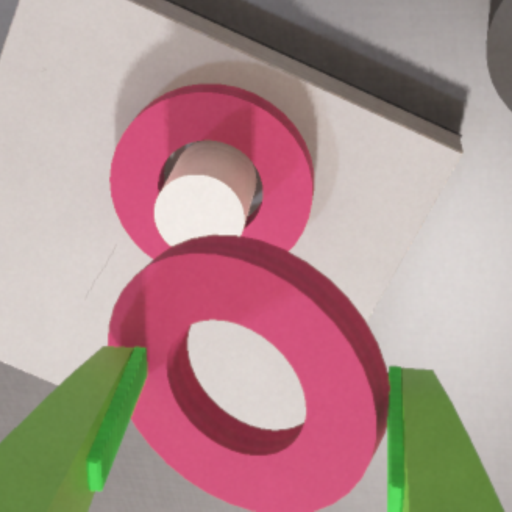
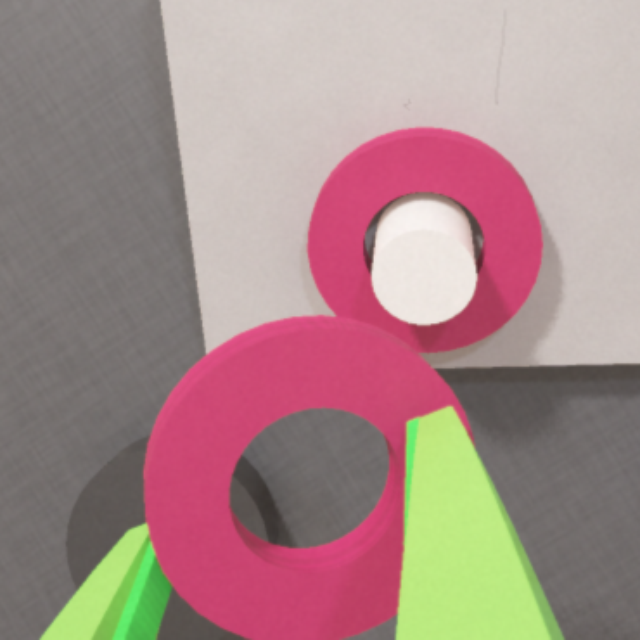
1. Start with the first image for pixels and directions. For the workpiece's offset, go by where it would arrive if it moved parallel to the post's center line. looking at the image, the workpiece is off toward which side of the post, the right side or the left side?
the right side

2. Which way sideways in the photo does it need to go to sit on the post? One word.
left

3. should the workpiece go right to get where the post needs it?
no

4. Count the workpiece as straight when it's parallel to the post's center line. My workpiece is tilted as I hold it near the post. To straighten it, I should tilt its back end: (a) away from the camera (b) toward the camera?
b

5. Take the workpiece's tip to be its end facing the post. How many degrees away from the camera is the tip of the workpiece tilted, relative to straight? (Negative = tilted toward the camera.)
-7°

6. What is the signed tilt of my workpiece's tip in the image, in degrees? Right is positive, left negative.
18°
